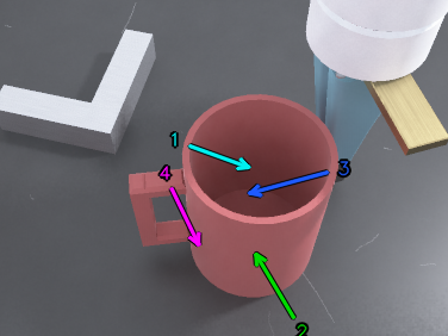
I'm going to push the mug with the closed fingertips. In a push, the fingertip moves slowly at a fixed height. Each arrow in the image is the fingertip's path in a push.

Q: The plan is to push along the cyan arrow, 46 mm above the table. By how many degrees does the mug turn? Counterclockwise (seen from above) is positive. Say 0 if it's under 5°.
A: -34
